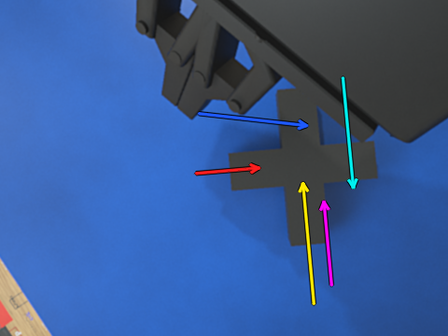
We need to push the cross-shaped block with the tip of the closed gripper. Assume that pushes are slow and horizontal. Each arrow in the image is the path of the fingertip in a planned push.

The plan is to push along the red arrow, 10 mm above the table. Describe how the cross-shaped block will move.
It slides along with almost no turn.
